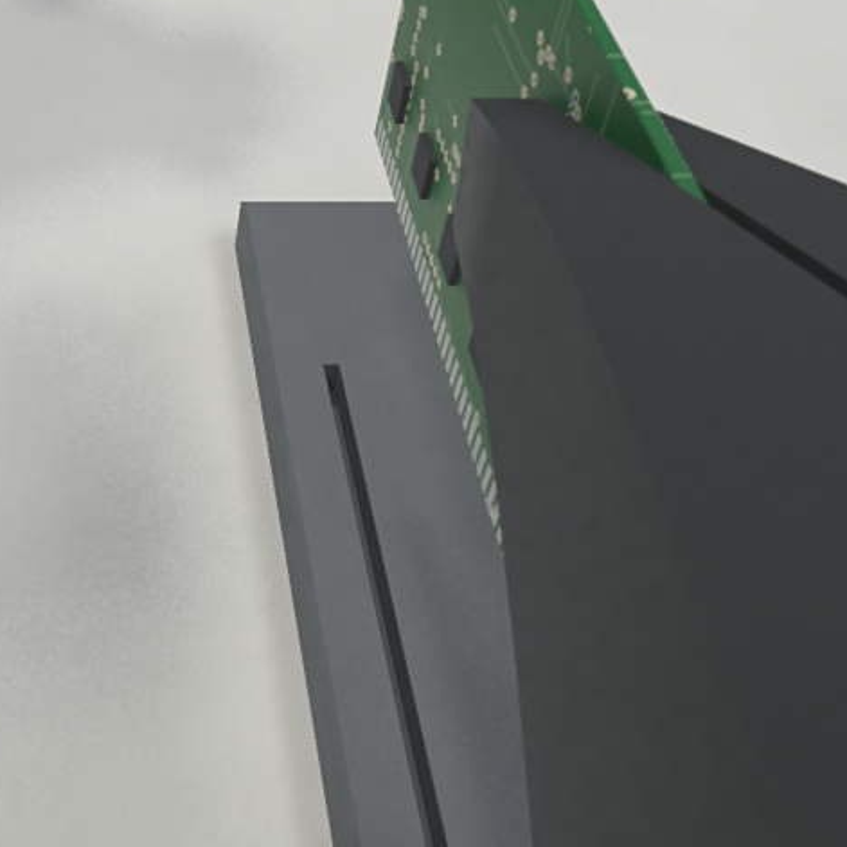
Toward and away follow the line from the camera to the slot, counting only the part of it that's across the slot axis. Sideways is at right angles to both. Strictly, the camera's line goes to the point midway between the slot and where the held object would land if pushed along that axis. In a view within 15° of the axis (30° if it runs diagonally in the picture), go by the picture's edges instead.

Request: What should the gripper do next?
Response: It's lined up and straight, so guide it straight in.
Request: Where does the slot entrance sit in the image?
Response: (395, 656)
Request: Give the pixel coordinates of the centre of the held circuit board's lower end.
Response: (469, 425)
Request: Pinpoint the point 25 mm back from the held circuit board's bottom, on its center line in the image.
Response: (525, 253)
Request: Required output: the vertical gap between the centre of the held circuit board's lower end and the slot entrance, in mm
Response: 45.2
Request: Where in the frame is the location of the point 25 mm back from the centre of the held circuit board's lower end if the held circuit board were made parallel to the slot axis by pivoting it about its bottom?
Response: (525, 253)
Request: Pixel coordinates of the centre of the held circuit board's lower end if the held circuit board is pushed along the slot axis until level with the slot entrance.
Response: (394, 654)
